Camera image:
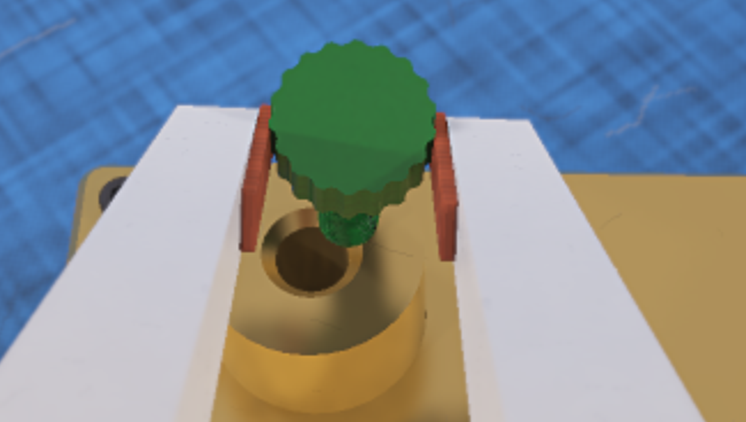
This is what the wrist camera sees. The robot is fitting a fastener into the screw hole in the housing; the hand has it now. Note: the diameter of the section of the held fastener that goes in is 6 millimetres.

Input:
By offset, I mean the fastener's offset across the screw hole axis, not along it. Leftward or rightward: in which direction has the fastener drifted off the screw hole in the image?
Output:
Rightward
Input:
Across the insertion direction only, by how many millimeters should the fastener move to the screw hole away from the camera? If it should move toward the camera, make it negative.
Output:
-2.8 mm
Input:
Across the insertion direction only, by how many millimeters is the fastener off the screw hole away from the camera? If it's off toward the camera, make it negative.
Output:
+2.8 mm
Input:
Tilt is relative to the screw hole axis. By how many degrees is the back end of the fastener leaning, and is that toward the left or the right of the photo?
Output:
2.2°, toward the right.
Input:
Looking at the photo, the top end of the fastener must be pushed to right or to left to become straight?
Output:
left
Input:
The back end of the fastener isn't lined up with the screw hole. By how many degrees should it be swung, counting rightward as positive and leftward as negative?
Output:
-2.2°
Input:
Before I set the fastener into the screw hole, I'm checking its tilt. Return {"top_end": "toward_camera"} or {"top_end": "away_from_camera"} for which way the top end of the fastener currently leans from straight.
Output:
{"top_end": "toward_camera"}
